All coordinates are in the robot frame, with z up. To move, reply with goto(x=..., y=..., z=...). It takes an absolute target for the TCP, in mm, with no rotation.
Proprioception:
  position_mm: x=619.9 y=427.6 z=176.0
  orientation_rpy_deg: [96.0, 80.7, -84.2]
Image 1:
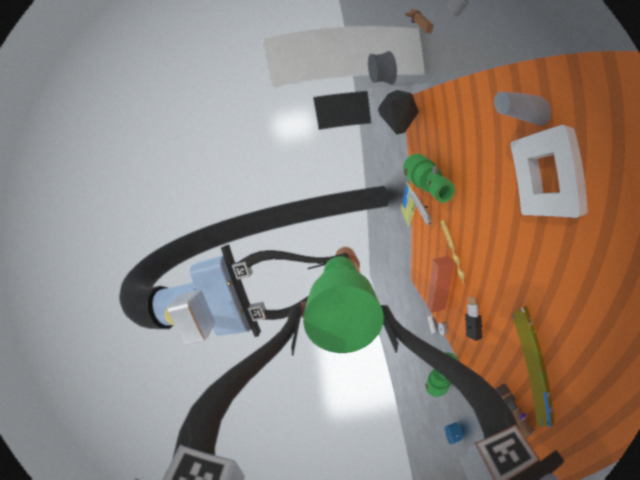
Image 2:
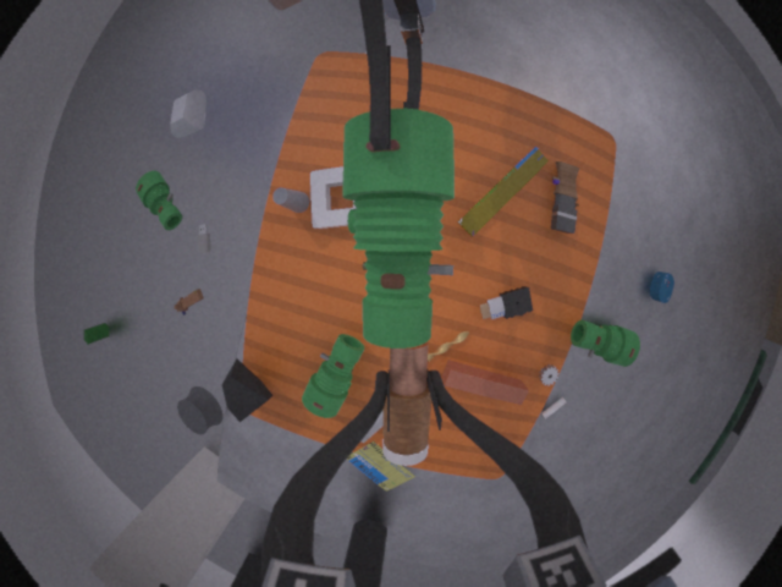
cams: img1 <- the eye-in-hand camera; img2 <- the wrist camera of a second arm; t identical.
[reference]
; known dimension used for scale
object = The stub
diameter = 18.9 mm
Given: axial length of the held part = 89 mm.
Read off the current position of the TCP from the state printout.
x=619.9 y=427.6 z=176.0
